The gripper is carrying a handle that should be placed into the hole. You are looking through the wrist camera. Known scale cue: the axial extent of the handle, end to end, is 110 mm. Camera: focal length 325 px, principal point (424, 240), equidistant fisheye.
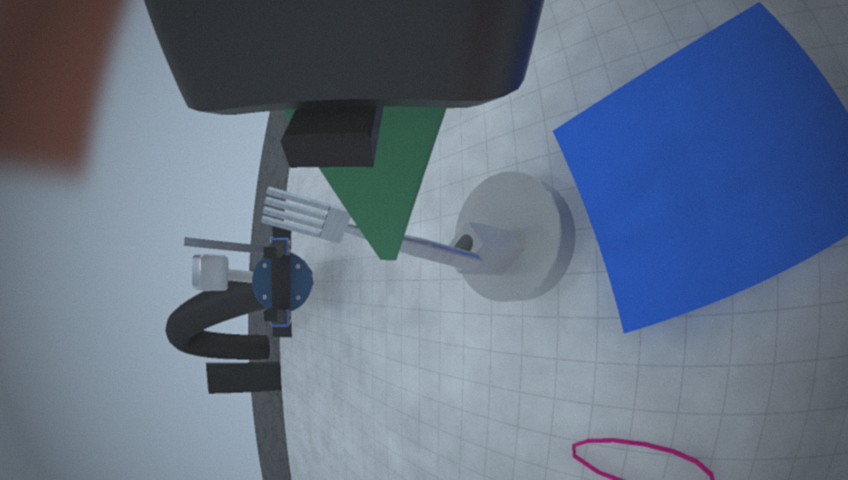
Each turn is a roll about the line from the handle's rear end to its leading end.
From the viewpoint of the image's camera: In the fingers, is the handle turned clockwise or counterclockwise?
Counterclockwise
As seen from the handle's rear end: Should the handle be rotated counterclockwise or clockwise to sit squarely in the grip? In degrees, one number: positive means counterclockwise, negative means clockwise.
-18
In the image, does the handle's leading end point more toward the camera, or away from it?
Away
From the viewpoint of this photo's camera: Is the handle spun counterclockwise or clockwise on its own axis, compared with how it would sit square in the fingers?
Counterclockwise
